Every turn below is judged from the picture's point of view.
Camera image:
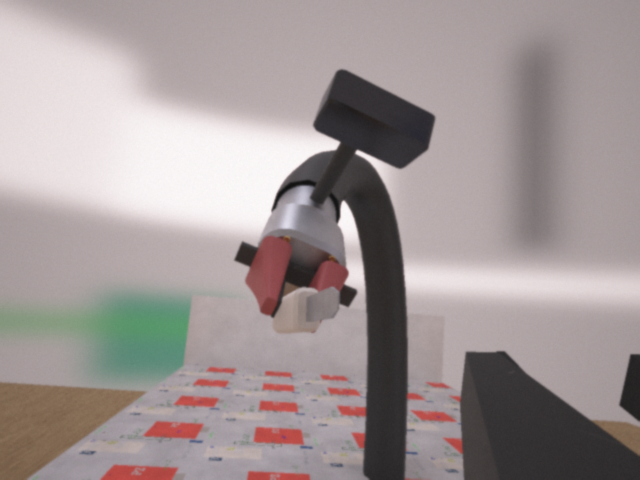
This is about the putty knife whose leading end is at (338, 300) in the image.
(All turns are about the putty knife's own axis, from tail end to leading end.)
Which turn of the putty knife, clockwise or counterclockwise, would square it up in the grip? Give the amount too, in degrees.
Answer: 19 degrees clockwise
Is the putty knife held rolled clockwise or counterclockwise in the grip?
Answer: Counterclockwise
